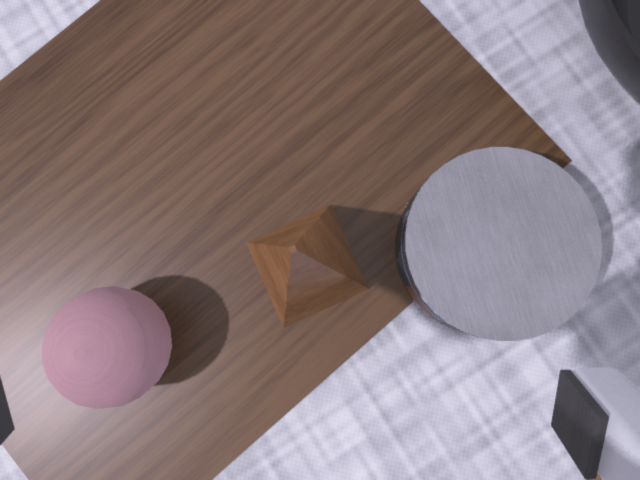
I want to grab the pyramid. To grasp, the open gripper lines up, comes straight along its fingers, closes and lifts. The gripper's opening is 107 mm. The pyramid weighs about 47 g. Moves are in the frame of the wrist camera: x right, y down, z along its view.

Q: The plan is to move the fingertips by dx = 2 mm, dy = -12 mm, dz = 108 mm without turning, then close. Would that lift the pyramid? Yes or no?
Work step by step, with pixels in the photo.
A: Open fingertips: (178, 287) and (433, 284)
Their height above the table: 42 mm
Way in: clear.
The fingers overlap it by 17 mm from their tips.
Width at the pads: 29 mm
Once gripped, the pads press on it about 20° from head-on.
Weight: about 47 g
Center of mass: (304, 262)
The pads can hold that.
Answer: Yes

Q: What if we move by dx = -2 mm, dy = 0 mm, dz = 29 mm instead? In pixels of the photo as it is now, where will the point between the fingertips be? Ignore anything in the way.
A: (280, 361)

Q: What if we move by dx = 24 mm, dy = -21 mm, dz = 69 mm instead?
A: (368, 269)

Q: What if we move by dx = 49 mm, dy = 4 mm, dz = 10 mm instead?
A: (510, 404)

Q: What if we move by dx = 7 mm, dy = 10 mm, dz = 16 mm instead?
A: (313, 419)

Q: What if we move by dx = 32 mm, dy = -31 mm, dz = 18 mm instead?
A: (420, 239)

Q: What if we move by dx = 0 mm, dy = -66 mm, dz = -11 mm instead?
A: (274, 41)

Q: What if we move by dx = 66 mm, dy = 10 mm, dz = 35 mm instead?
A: (538, 392)
